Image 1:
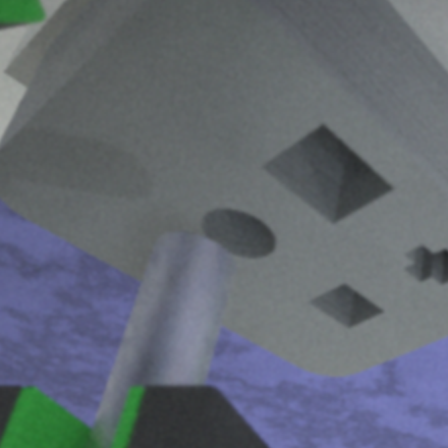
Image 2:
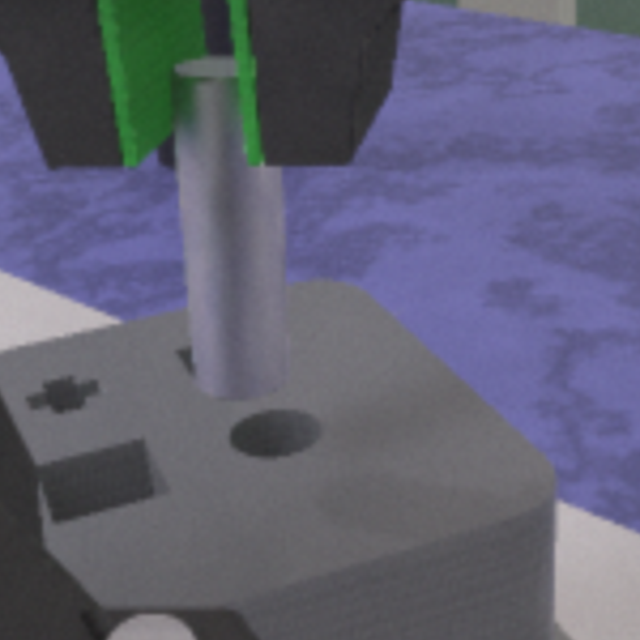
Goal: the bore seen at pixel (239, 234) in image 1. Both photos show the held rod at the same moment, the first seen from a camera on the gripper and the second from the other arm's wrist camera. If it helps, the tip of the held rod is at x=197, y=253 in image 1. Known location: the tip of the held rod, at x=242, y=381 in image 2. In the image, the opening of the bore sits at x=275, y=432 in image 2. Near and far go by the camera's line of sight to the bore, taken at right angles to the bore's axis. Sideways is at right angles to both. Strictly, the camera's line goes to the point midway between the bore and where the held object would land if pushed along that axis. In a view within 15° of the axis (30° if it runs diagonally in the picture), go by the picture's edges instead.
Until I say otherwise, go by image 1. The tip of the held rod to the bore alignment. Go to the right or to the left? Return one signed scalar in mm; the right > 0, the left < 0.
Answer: 4

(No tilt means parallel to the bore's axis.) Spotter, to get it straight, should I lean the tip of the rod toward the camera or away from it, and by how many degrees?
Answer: Away from the camera, 4°

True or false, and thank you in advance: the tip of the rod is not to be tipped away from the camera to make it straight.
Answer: False

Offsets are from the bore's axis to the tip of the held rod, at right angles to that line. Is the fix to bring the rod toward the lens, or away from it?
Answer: Away from the lens, 7 mm.

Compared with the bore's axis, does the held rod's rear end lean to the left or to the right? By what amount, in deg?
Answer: 0°
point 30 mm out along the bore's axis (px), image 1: x=194, y=404
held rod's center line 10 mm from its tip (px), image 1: x=178, y=316
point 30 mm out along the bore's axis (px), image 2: x=246, y=181
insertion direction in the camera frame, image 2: [0.09, 0.87, 0.49]
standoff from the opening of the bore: 11 mm
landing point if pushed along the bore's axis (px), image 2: x=254, y=473
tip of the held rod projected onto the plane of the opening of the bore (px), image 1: x=216, y=191

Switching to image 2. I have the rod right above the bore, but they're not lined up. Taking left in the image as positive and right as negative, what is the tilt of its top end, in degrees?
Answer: -3°

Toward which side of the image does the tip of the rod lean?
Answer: Left
